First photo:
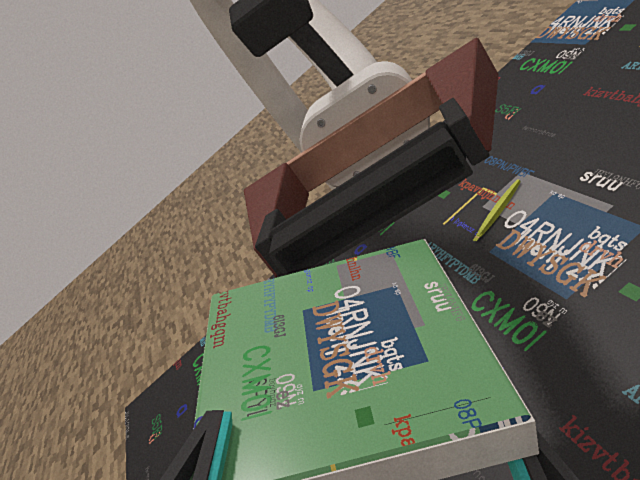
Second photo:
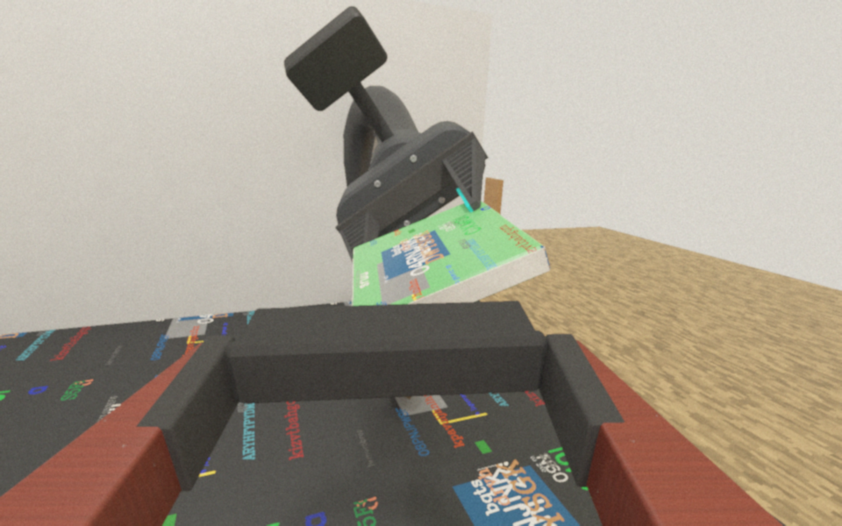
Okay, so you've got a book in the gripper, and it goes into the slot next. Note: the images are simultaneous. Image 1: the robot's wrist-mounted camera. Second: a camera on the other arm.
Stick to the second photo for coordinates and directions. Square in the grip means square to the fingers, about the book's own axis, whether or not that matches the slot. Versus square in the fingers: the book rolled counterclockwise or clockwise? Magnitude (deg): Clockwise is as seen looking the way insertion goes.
counterclockwise, 13.7°
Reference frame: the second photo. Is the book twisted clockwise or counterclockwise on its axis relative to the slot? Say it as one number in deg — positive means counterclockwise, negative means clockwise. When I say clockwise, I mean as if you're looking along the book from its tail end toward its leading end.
-20.5
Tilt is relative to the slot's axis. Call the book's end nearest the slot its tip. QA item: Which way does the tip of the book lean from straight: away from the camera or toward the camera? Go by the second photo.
The tip leans 3.6° toward the camera.
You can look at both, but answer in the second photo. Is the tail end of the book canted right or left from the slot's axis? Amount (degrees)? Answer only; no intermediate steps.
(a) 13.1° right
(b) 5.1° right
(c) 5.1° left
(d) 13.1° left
c
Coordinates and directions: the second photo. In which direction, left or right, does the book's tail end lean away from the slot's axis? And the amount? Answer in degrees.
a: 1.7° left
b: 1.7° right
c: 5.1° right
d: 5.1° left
d
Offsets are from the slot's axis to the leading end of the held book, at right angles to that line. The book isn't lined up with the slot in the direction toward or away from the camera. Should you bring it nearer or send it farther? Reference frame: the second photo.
Nearer
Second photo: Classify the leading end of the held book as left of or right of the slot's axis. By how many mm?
right, 23 mm
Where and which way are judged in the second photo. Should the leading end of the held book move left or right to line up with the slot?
left
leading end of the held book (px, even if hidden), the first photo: x=321, y=279
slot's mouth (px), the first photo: x=367, y=215
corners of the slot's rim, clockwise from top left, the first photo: x=274, y=255, x=450, y=144, x=467, y=172, x=292, y=278
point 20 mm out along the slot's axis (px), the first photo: x=370, y=235
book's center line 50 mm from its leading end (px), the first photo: x=337, y=361
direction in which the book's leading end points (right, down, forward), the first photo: [-0.09, -0.41, 0.91]
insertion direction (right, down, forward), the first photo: [0.01, -0.40, 0.92]
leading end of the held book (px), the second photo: x=453, y=298
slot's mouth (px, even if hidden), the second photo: x=390, y=326
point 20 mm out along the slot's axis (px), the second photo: x=390, y=296
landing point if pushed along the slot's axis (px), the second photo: x=462, y=331
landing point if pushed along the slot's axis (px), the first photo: x=321, y=252
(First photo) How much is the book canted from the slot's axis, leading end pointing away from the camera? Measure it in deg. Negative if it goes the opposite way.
-1.3
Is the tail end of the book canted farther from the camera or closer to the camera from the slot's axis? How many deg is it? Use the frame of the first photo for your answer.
farther, 1.3°
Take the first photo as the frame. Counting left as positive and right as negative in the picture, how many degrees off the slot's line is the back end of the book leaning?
-6.1°
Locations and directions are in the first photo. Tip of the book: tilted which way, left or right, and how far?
6.1° to the left
